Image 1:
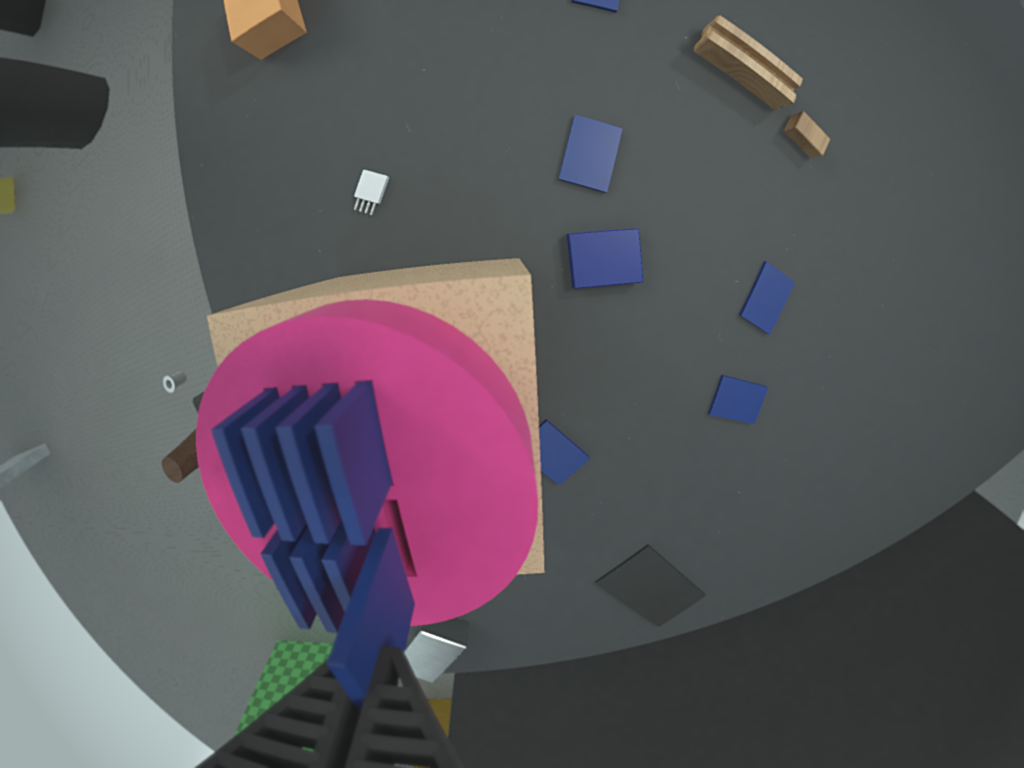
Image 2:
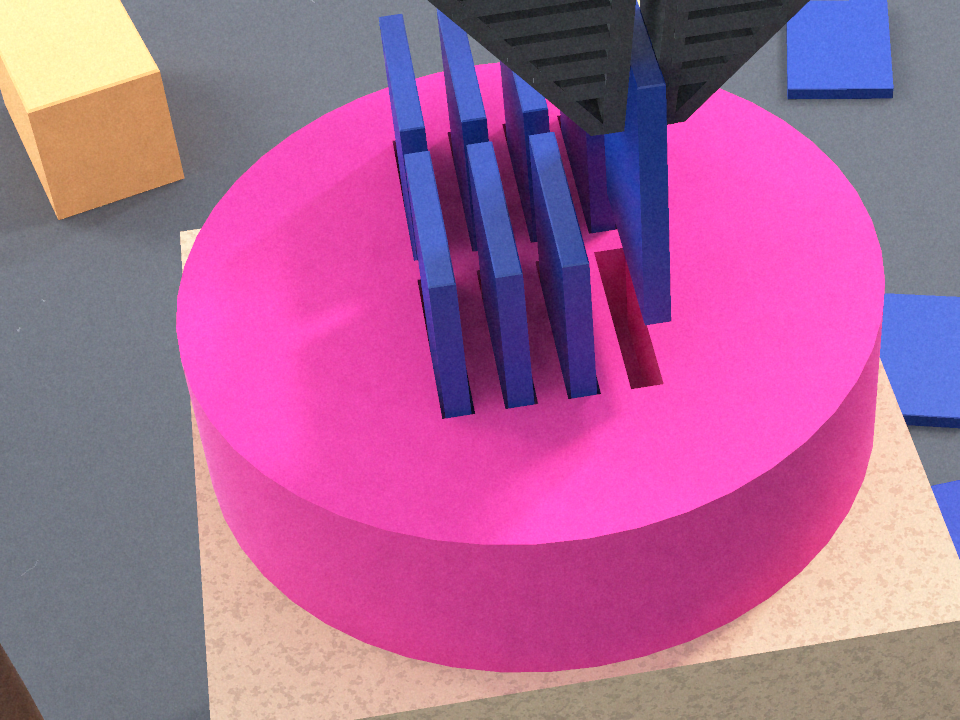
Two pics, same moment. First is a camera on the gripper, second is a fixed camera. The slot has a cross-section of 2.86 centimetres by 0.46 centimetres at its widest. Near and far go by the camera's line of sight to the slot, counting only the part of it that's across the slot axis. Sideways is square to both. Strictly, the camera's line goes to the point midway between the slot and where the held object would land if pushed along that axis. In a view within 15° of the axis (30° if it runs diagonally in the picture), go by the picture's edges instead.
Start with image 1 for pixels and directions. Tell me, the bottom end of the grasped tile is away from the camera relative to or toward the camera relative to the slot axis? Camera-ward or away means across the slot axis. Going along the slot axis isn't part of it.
toward
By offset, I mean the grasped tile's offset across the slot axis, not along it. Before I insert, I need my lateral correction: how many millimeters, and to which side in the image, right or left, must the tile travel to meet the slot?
1.6 mm, left
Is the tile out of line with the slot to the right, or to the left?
right
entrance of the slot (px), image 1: (399, 541)
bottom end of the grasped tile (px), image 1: (397, 568)
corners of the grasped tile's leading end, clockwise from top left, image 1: (378, 526), (392, 526), (415, 603), (402, 602)
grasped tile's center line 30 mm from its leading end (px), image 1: (370, 663)
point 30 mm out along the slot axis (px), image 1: (373, 624)
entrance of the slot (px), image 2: (627, 316)
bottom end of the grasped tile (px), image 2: (638, 256)
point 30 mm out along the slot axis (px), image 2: (620, 151)
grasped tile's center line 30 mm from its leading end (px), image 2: (631, 82)
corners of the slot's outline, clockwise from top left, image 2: (593, 252), (624, 247), (663, 384), (631, 389)
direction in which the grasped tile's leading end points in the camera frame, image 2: [0.08, 0.71, 0.70]
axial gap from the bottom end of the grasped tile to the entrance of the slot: 11.0 mm
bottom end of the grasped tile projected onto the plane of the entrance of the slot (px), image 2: (640, 314)
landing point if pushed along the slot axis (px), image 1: (406, 541)
